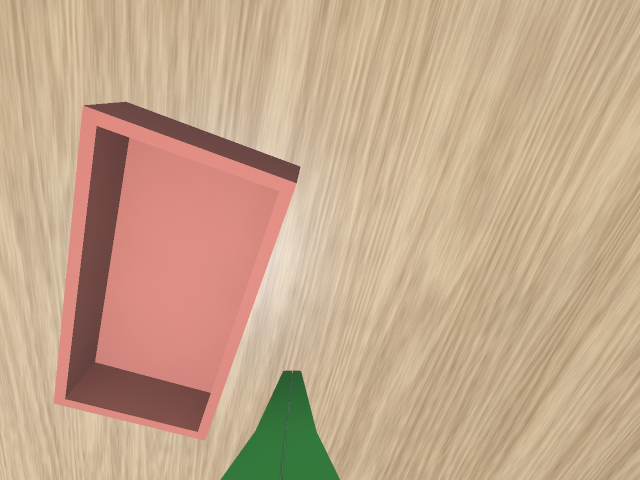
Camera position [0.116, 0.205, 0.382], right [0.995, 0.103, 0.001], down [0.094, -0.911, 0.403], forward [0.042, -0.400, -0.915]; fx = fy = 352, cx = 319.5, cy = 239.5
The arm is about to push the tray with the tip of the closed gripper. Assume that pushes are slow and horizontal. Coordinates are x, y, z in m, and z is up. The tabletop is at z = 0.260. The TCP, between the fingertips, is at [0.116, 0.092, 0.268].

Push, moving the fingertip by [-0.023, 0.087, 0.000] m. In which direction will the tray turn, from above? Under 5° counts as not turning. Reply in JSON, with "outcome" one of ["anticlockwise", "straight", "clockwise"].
{"outcome": "anticlockwise"}
